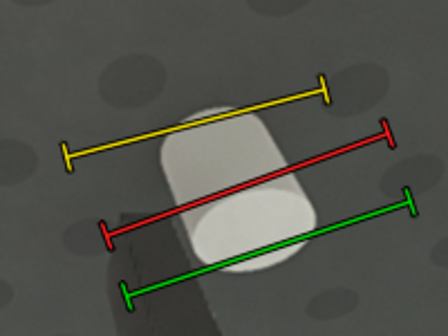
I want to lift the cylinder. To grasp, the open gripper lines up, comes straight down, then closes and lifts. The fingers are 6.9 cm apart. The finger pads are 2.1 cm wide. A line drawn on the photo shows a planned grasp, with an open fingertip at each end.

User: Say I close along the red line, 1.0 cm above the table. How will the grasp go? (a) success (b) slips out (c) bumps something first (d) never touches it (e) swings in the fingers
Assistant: a
